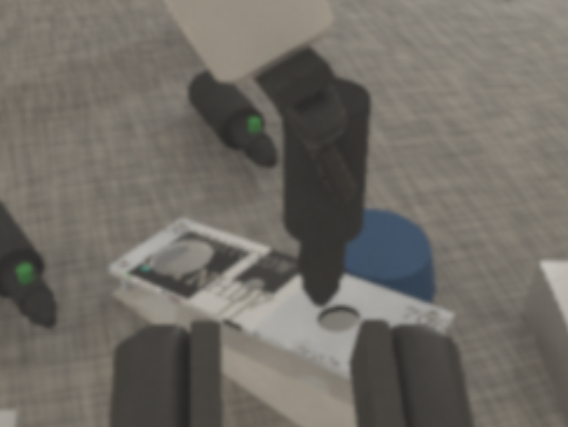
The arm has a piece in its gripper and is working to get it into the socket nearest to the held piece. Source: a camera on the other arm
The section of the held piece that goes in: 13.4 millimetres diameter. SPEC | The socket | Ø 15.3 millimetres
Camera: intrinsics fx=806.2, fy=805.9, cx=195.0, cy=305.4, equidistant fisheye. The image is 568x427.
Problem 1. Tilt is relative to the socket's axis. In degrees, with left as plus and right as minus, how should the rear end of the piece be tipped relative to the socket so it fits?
+7°

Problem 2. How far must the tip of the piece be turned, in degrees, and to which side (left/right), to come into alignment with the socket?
7 degrees, right

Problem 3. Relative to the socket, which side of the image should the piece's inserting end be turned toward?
Right

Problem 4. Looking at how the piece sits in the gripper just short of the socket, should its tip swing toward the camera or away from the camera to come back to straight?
Its tip should swing 7° toward the camera.

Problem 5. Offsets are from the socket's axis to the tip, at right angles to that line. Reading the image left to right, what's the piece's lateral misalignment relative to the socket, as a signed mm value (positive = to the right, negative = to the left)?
-6 mm

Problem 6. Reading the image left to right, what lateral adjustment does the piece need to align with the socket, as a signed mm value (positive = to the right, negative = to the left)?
+6 mm

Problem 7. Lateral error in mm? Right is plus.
-6 mm
